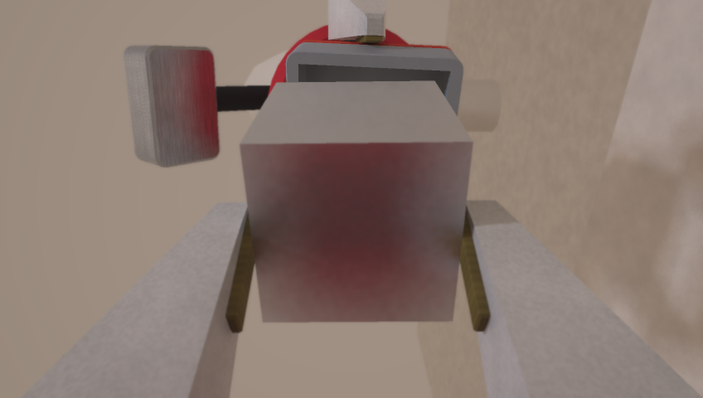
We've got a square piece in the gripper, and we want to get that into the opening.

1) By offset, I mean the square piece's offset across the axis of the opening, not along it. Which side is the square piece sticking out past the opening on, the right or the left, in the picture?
left
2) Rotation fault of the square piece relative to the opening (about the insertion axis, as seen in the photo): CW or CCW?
CCW
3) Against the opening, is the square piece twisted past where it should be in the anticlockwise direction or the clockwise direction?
anticlockwise
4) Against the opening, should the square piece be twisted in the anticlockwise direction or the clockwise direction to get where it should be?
clockwise
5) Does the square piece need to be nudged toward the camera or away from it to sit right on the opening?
Away from it
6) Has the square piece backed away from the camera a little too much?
No
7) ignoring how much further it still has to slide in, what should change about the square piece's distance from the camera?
make it farther
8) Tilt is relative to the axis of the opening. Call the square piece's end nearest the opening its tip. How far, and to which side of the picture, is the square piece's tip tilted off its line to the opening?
3.3° to the left
